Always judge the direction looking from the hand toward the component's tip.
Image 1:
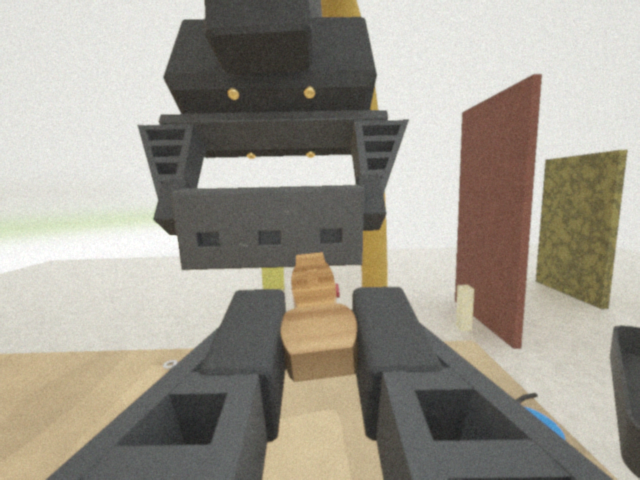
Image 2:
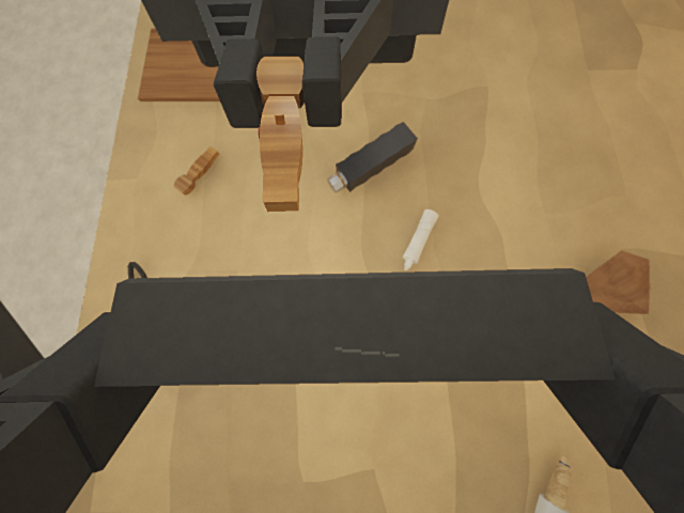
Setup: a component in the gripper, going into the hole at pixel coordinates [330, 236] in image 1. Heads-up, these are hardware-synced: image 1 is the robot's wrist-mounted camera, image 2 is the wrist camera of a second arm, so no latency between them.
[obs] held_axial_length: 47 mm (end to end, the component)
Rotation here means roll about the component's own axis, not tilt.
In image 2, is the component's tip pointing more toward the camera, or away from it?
toward
